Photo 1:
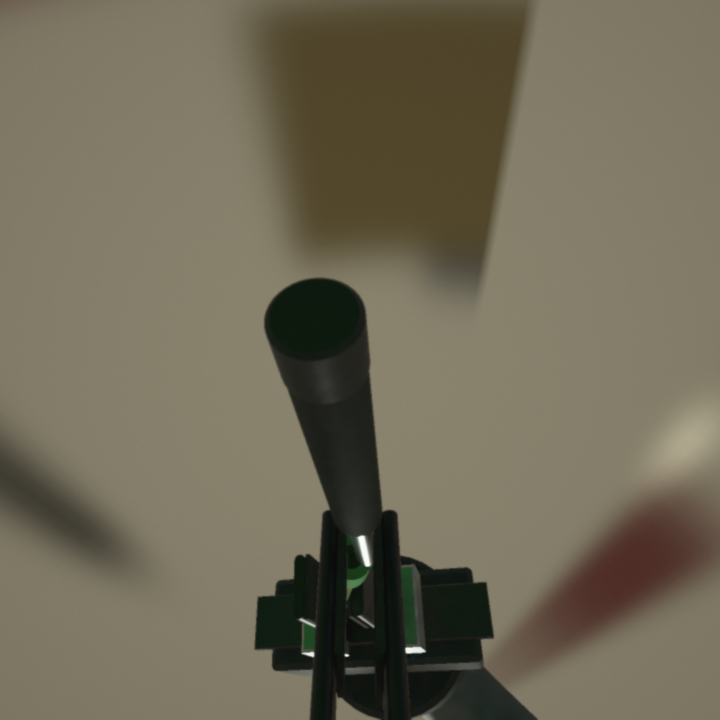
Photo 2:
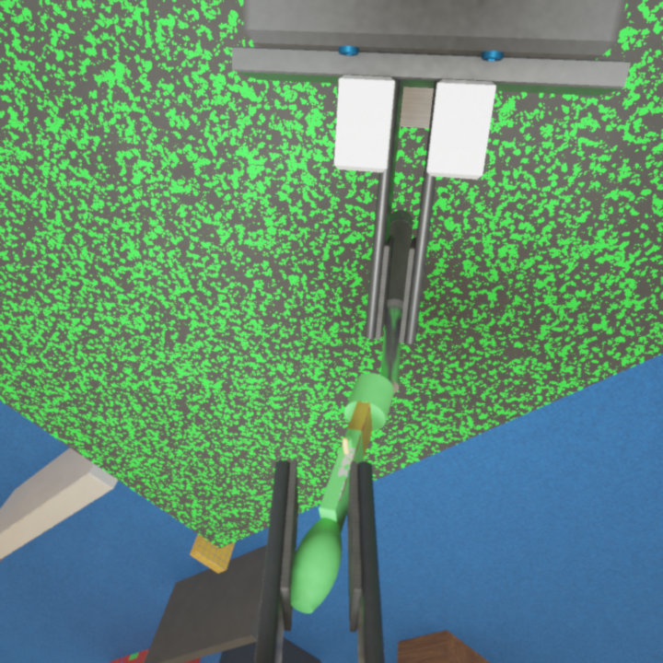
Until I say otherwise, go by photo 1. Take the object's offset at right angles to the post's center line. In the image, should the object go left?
No
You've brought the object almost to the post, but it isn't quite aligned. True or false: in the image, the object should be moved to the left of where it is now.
False
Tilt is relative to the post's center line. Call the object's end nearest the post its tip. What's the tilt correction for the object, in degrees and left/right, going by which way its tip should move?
9° left
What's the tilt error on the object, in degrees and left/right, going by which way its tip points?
9° right
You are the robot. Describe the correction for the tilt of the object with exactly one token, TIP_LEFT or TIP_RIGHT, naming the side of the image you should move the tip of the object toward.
TIP_LEFT
